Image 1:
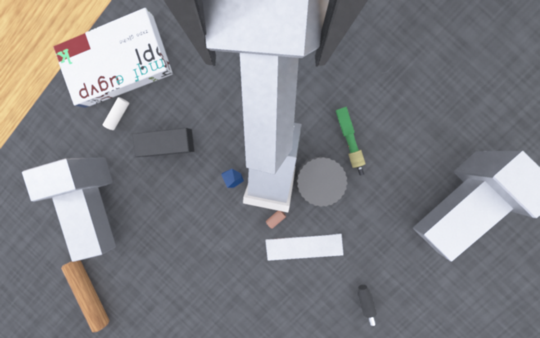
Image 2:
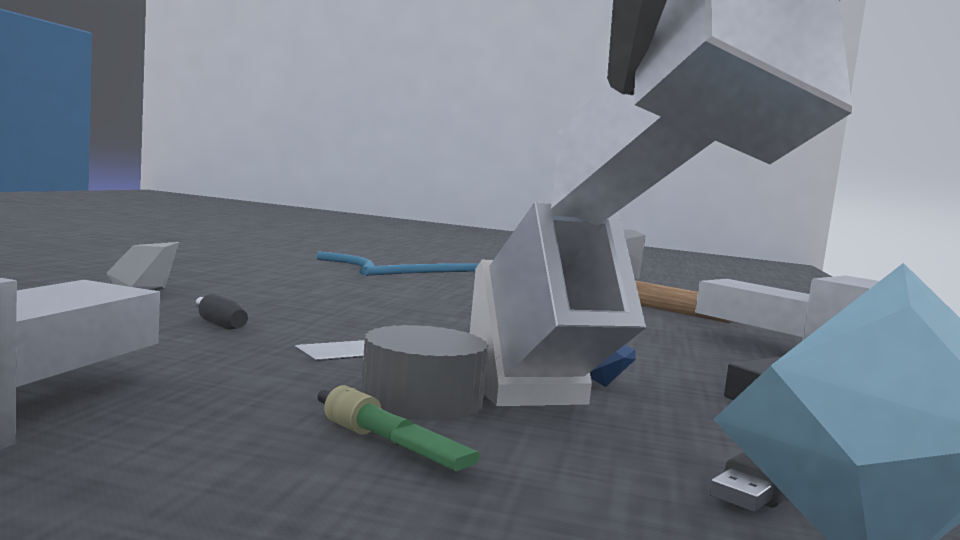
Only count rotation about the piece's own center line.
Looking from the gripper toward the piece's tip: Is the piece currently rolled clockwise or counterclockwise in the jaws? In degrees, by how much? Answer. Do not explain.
clockwise, 23 deg

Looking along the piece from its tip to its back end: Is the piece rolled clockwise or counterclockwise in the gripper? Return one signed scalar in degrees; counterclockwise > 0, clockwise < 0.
23
